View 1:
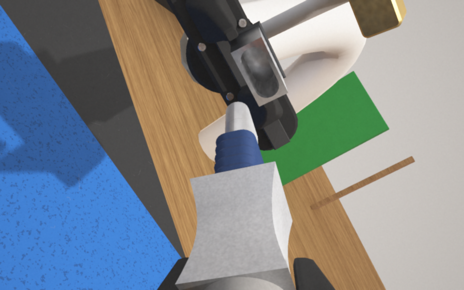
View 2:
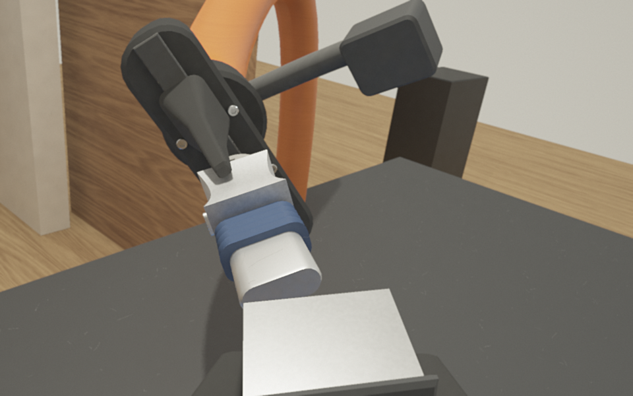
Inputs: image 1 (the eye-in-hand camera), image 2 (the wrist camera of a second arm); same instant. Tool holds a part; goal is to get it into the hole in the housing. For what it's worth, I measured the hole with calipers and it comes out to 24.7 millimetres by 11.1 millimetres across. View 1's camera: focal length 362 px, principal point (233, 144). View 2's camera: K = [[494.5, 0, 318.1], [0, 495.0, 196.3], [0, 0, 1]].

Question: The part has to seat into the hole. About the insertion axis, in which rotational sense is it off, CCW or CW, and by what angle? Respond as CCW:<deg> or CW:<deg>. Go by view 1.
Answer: CW:12

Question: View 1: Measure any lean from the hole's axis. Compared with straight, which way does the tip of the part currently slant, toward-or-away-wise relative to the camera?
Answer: Toward the camera

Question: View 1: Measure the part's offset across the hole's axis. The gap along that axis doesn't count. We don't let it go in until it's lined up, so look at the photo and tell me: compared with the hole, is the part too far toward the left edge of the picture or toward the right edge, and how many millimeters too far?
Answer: Toward the left edge, 9.9 mm

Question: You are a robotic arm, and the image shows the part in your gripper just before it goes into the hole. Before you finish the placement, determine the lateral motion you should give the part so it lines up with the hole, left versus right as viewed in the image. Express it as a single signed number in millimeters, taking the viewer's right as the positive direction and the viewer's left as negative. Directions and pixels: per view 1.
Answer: +9.9 mm

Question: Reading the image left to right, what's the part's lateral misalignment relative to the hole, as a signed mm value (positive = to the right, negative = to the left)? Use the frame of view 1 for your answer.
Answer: -9.9 mm

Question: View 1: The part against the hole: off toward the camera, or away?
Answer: away

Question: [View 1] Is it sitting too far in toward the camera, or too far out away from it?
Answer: Too far out away from it

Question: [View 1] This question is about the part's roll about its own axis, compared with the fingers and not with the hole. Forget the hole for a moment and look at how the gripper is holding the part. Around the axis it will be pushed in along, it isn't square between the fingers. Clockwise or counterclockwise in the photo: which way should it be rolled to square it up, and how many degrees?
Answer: clockwise, 16 degrees

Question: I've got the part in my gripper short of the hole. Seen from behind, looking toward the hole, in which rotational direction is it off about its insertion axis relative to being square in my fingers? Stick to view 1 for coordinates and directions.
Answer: Counter-clockwise

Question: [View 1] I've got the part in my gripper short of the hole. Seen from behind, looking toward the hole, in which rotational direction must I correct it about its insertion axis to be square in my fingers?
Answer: Clockwise

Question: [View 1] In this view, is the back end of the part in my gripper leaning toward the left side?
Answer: Yes

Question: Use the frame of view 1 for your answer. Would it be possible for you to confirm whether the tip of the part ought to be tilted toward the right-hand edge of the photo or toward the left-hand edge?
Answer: It ought to be tilted toward the left-hand edge.
